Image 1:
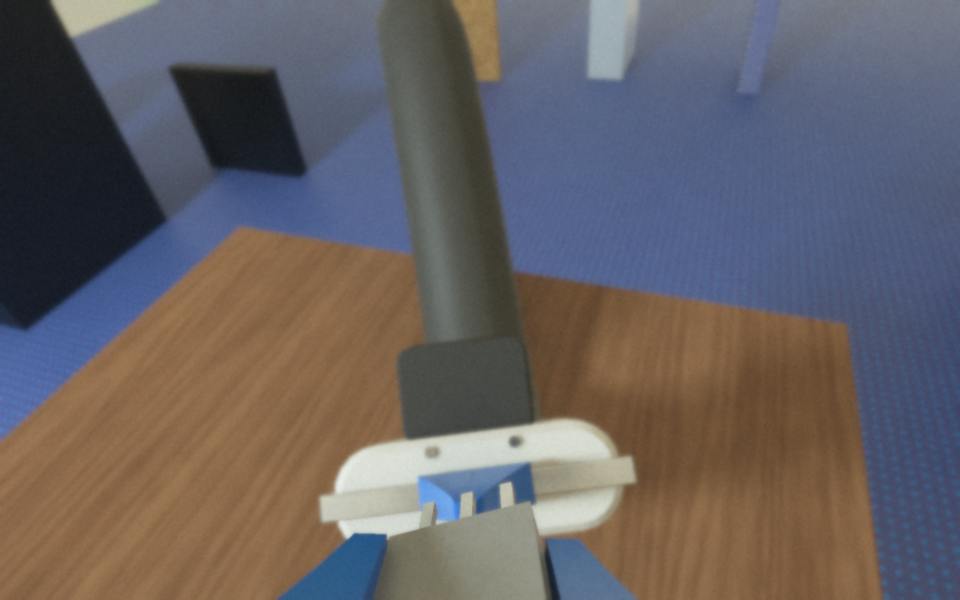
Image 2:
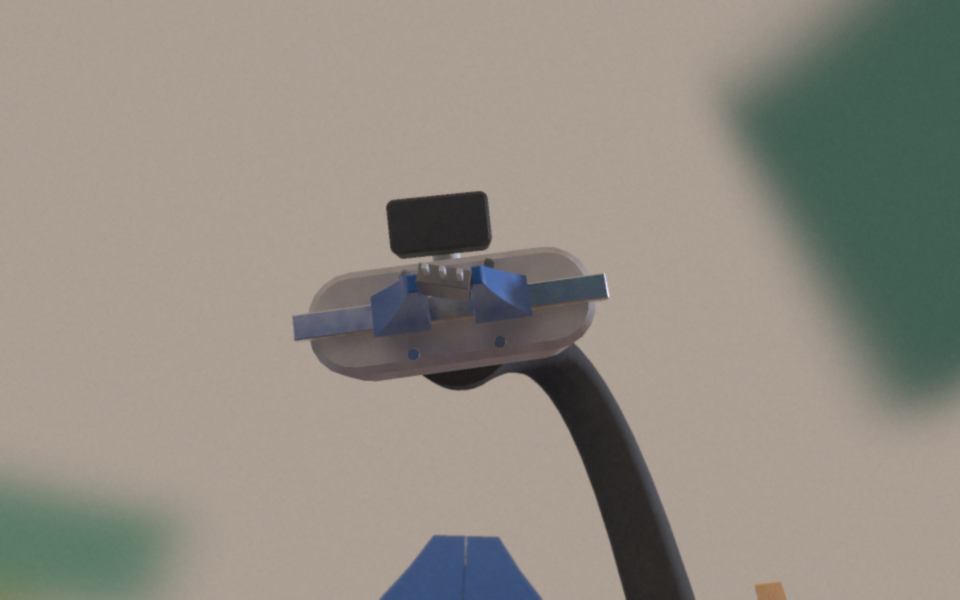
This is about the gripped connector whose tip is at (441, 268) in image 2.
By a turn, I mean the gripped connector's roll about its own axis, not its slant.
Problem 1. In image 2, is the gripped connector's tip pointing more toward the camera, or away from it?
Toward
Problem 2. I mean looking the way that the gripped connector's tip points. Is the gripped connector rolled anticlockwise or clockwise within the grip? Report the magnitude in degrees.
Anticlockwise, 17 deg
